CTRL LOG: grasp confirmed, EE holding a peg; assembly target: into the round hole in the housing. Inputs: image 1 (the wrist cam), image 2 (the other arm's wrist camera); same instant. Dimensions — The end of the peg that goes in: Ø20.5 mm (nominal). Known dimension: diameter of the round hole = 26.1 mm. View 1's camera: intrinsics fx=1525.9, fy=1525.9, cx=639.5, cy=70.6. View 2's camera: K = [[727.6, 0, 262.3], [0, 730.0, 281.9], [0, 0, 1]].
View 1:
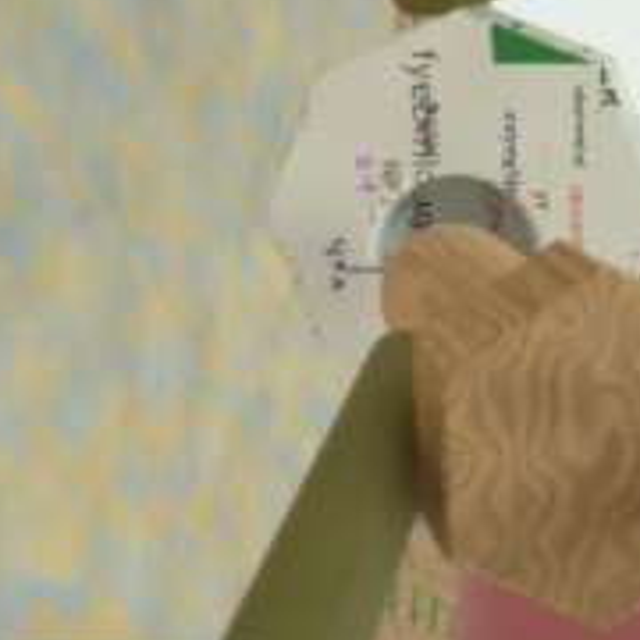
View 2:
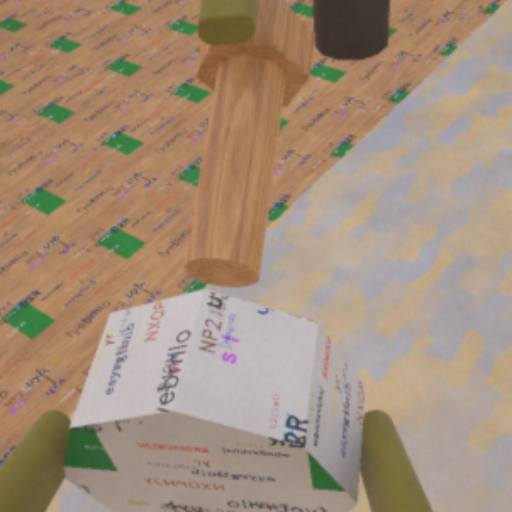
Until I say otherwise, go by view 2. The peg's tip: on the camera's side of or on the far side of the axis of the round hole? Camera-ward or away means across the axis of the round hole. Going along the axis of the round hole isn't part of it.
camera's side

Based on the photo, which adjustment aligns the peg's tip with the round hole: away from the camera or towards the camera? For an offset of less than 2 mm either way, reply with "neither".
away

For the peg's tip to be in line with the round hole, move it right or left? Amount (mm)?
right, 1.1 mm

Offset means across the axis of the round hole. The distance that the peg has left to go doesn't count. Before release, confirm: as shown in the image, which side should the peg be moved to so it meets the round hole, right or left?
Right

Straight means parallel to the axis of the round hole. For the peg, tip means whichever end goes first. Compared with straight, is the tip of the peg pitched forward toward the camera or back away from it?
The tip is pitched back away from the camera.

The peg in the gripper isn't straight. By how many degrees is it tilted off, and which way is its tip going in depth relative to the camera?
18.5°, tip away from the camera

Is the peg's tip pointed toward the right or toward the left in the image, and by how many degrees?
Toward the right, 4.5°

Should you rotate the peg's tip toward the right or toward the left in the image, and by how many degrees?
Toward the left, 4.5°
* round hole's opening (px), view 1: (455, 254)
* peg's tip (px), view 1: (451, 293)
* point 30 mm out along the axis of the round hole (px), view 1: (423, 294)
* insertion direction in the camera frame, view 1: [0.03, -0.07, 1.00]
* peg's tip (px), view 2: (221, 273)
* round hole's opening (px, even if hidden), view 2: (201, 375)
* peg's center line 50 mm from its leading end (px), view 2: (245, 114)
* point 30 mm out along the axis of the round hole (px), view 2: (223, 282)
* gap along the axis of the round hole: 30.0 mm
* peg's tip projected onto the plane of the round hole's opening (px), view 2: (199, 366)
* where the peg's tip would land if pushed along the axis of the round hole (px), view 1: (479, 253)

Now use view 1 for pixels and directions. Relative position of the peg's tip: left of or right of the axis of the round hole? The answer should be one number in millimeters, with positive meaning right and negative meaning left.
4.0

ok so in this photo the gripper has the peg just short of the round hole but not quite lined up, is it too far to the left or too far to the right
too far to the right
